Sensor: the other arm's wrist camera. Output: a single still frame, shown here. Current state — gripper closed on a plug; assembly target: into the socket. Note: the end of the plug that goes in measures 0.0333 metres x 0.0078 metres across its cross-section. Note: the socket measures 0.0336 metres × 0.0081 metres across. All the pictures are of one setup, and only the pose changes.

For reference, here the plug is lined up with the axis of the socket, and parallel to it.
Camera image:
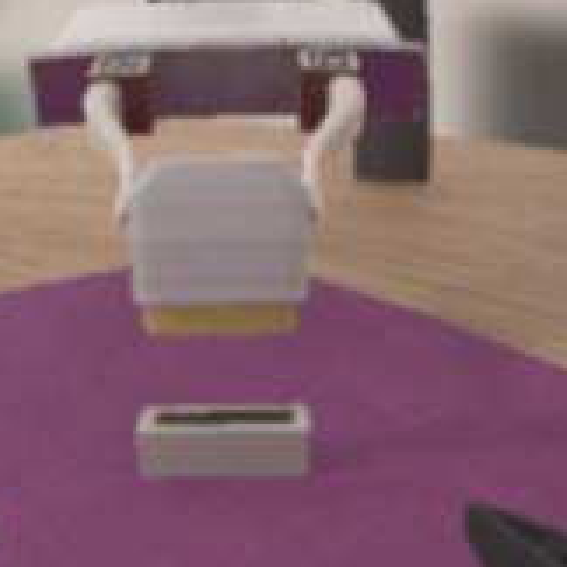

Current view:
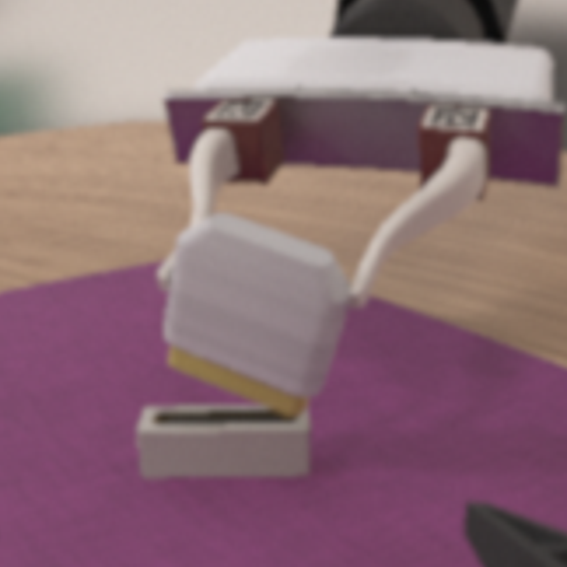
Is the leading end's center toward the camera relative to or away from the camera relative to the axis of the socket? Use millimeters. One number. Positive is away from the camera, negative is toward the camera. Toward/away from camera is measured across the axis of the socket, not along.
-1
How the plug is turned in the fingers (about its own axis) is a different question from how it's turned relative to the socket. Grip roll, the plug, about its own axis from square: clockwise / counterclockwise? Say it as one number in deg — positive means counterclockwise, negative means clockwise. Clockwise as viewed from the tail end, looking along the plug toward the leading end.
-2
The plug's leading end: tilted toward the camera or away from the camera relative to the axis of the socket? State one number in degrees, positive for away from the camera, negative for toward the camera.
17
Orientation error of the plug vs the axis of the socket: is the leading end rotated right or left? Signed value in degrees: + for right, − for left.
-11
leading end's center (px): (237, 383)

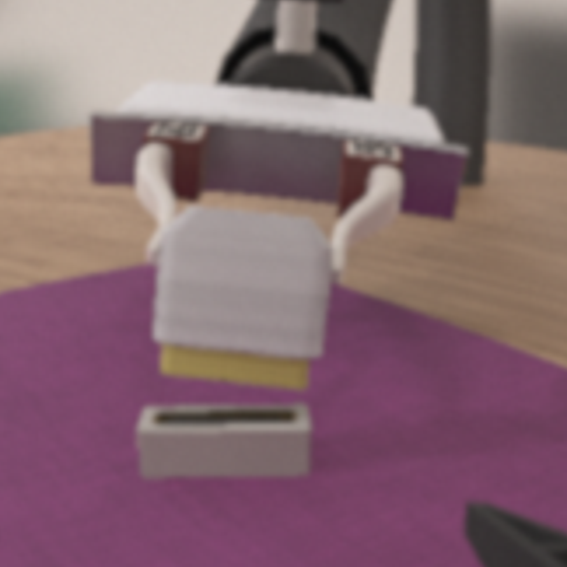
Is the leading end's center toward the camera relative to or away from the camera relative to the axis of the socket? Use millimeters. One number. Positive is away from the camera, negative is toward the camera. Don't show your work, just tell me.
0
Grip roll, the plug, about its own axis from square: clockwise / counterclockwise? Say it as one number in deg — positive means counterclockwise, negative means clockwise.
0
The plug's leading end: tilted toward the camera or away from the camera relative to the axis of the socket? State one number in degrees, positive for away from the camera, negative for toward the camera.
-9
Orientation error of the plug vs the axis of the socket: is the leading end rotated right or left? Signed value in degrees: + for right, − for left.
-7
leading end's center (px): (233, 378)

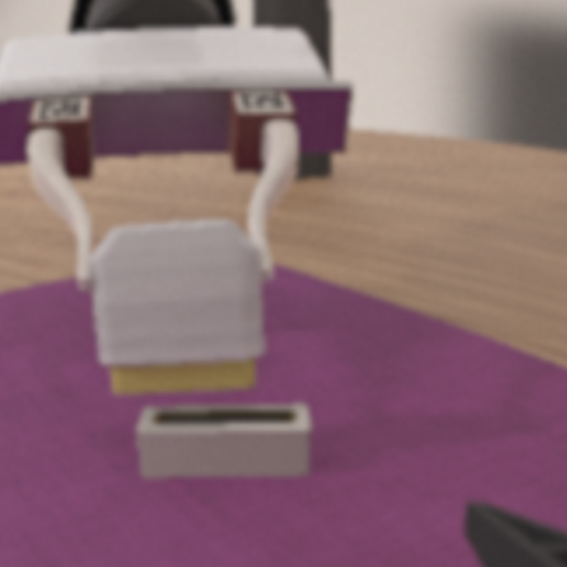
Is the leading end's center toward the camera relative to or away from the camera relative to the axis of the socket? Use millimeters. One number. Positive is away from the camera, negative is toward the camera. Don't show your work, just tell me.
4
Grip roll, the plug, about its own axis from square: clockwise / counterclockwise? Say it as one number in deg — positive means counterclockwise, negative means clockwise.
-9
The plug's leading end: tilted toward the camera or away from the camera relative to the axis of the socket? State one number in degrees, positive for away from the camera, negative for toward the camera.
-4
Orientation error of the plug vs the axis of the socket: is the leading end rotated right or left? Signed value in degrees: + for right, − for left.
2
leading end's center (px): (184, 386)
